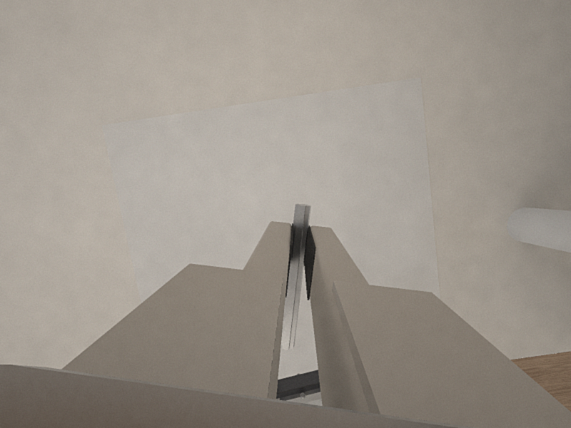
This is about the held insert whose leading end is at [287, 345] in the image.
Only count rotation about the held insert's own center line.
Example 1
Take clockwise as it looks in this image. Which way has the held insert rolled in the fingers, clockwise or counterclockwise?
clockwise
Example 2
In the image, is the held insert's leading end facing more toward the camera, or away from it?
away
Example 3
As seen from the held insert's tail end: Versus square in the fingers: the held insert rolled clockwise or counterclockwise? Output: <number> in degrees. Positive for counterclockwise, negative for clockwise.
-13.5
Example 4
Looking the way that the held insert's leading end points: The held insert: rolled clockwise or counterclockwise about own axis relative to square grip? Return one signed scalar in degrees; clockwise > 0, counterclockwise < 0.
13.5
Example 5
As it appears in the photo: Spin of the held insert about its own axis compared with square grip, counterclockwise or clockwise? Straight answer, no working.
clockwise
